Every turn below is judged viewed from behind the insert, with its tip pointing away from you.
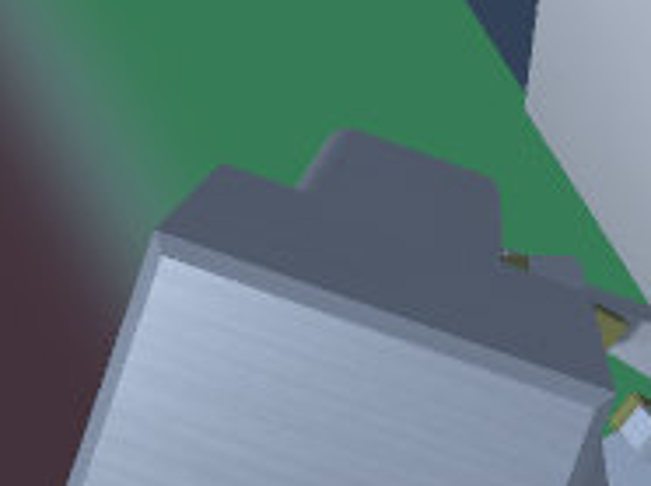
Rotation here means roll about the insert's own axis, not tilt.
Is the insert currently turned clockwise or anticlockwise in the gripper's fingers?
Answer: clockwise
